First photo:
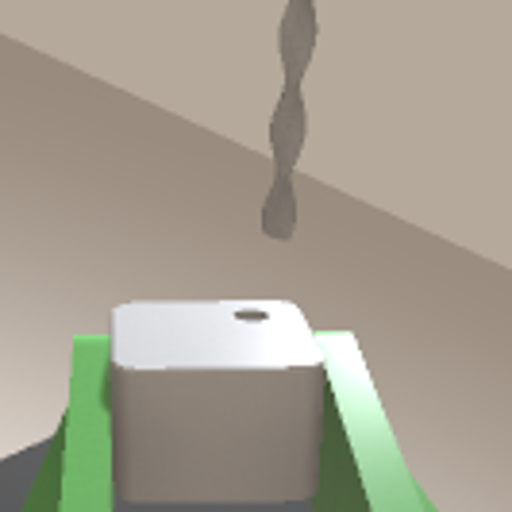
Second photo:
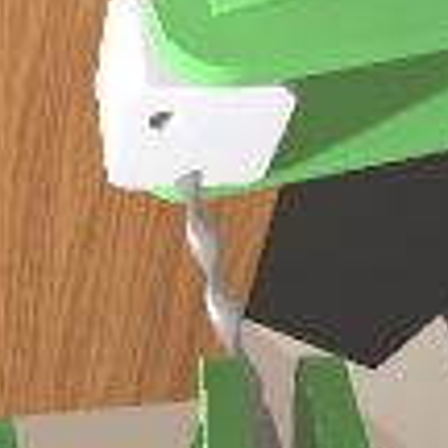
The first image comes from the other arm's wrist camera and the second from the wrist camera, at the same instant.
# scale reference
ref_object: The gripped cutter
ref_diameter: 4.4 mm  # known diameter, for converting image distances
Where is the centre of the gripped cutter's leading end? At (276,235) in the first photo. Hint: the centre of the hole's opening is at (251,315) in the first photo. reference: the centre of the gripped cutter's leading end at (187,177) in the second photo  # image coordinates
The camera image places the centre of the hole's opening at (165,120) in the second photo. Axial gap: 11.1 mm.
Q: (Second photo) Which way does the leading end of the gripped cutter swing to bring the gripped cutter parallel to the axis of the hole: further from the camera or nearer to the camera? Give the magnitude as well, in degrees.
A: nearer, 1 degree

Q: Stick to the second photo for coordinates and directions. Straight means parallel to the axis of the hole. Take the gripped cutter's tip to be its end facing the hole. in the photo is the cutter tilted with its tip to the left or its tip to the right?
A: left

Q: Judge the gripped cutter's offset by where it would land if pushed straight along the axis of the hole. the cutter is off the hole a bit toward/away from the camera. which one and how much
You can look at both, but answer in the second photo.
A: toward, 2.3 mm

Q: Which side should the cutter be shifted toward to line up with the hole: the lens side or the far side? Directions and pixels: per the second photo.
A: the far side
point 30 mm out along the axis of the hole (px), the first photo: (259,82)
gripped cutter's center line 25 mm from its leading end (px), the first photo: (297,32)
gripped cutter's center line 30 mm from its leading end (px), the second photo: (242,372)
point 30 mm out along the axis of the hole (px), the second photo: (192,309)
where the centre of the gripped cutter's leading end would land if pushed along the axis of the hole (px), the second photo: (177,109)
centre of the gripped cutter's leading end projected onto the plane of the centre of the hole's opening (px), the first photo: (273,318)
